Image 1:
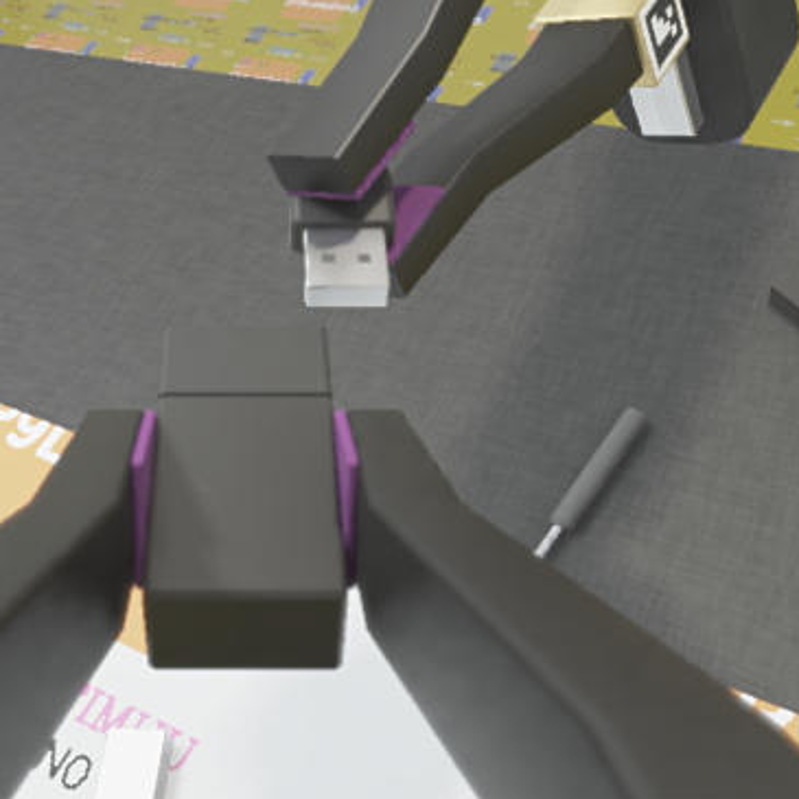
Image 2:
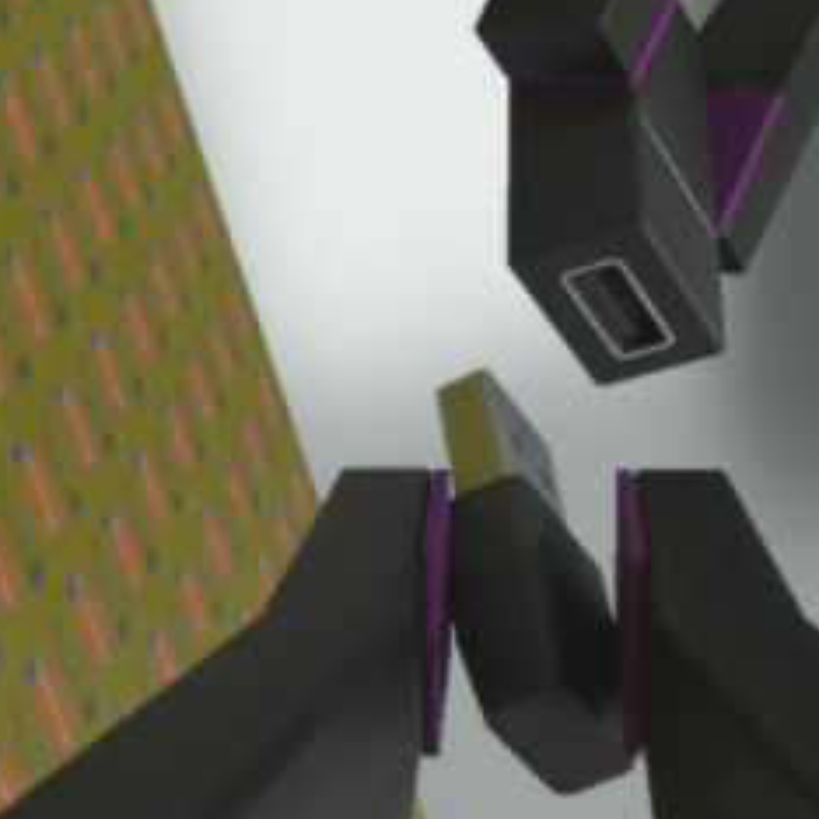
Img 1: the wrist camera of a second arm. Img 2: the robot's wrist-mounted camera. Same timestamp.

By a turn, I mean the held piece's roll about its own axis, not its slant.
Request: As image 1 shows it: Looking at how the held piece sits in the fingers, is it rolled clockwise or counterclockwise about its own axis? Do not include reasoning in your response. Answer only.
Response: clockwise
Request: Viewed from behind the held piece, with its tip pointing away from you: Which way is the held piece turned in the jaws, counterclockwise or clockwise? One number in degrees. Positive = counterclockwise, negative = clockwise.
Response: +25
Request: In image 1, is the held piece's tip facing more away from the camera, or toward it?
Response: toward
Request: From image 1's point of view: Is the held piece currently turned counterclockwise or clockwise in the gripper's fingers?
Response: clockwise
